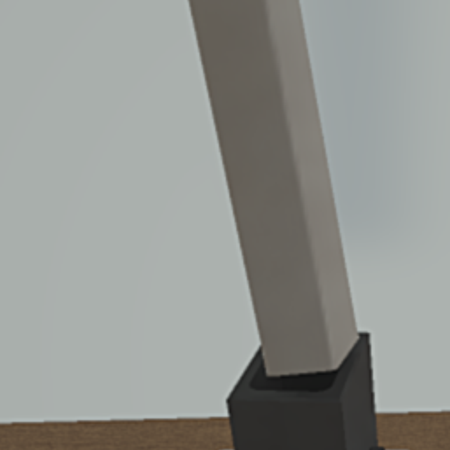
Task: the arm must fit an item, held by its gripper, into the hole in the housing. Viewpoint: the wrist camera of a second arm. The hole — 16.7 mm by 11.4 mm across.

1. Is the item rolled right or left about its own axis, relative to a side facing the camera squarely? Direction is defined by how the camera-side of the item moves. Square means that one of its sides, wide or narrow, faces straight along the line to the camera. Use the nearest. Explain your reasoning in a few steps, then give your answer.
Across its tip, its midline runs from [281, 358] to [348, 352]
Square to the camera, that would run from [280, 361] to [349, 349]
So it's rolled about 18° left
=> left
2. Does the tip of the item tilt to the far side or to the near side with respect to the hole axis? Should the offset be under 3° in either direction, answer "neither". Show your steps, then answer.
If it were straight, the item would be seen about 63° from end-on
It's seen about 74° from end-on
Its rear end leans 74 - 63 = 11° to the far side, so its tip points to the near side
=> near side
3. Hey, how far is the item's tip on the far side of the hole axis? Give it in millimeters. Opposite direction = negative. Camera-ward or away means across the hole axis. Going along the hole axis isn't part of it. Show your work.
Tip at [315, 355], hole at [302, 361]
Gap along the axis ≈ 3.0 mm
Pushed straight in, it lands at [317, 374]
Its miss has a component of 14.4 px to the near side
Scale that way ≈ 3.34 px/mm
Offset = 14.4 / 3.34 = 4.3 mm
=> -4.3
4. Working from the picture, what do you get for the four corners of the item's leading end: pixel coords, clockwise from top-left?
[296, 342], [359, 336], [336, 369], [265, 376]
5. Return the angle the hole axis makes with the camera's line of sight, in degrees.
63
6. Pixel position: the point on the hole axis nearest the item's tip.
[300, 342]
